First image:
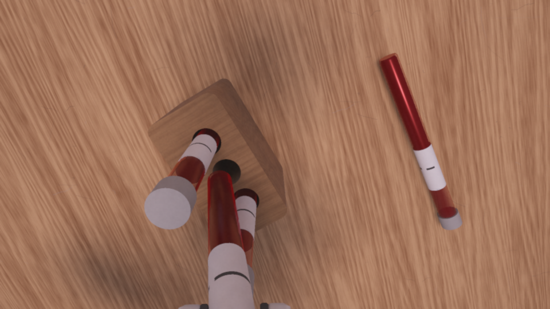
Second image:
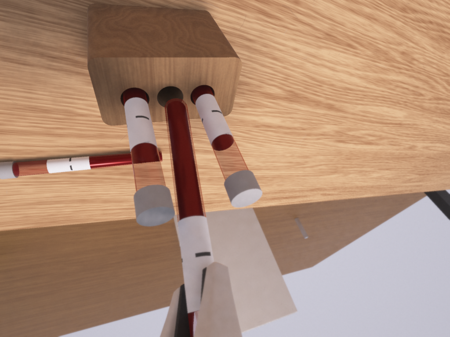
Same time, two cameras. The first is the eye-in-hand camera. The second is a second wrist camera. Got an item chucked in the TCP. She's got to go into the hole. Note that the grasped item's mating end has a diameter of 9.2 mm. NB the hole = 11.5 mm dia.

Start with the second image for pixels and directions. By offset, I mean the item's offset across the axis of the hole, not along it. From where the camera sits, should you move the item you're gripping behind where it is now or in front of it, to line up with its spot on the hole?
Behind
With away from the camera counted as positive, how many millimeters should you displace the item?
1.5 mm
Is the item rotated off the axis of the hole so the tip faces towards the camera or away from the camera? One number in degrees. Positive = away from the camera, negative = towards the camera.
-6.5
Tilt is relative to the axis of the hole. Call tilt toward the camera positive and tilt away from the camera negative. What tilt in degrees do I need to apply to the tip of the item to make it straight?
-6.5°
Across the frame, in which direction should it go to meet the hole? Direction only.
left
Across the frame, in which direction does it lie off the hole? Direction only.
right
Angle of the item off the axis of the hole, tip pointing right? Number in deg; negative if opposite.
7.0
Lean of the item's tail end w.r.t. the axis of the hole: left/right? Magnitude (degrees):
left, 7.0 deg
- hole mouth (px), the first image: [226, 172]
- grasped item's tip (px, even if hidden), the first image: [219, 180]
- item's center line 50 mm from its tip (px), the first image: [226, 257]
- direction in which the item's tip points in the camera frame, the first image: [-0.18, -0.32, 0.93]
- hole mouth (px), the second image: [170, 97]
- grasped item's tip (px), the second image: [175, 105]
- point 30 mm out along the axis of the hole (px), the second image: [185, 146]
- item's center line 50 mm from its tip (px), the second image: [192, 219]
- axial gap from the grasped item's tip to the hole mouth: 0.0080 m
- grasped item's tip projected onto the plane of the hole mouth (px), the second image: [172, 94]
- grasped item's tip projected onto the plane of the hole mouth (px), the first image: [222, 172]
